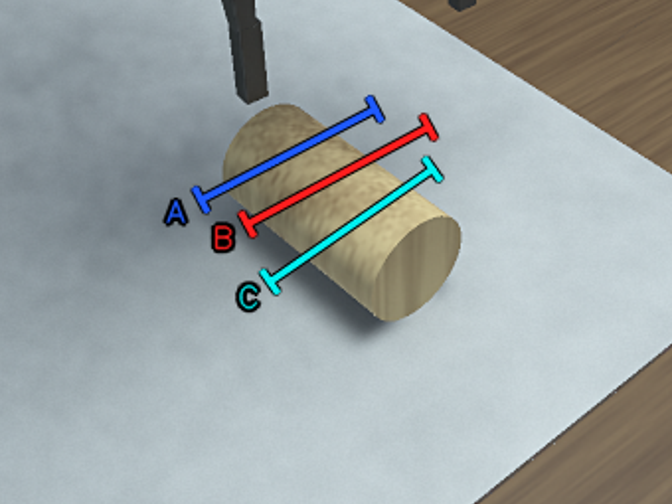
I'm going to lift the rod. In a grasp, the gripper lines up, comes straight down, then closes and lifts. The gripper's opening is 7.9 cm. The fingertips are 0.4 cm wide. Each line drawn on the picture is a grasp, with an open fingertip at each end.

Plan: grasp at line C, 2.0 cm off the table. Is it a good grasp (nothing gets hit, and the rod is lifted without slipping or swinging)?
Yes.
